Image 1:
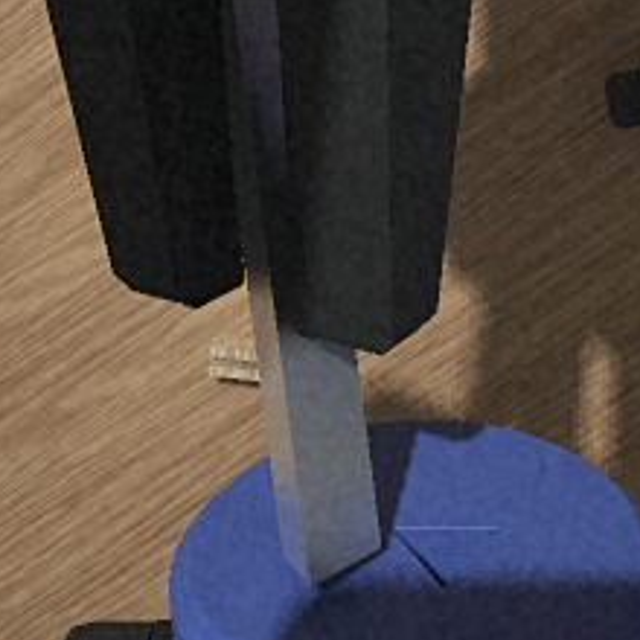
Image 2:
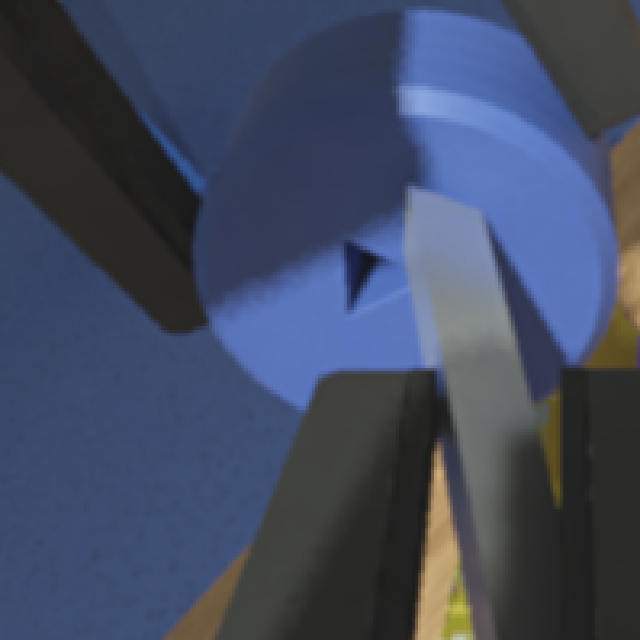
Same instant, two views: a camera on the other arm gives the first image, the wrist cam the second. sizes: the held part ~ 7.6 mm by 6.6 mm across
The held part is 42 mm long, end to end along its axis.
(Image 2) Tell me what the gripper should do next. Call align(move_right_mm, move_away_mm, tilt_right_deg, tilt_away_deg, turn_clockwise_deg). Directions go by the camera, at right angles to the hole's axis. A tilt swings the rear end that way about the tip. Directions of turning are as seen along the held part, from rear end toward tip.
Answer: align(-4.0, 8.5, -15, -7, -5)
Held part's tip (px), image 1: (325, 562)
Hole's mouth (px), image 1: (443, 545)
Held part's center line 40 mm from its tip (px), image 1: (253, 18)
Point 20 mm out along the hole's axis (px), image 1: (440, 303)
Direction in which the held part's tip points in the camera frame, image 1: [0.13, 0.99, 0.03]
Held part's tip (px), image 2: (431, 215)
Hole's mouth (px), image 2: (373, 279)
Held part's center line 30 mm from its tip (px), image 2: (500, 542)
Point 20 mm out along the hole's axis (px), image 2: (337, 455)
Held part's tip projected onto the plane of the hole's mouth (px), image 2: (432, 206)
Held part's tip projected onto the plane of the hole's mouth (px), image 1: (326, 577)
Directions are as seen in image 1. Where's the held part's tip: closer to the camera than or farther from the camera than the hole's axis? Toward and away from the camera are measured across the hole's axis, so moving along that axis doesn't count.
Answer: Closer
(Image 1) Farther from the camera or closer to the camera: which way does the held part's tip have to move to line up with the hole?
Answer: Farther
